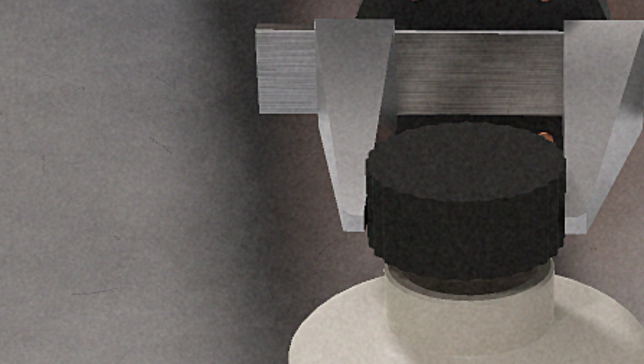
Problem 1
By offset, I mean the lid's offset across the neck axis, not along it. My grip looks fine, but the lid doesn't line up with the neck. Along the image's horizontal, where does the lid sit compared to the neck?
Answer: To the left of it.
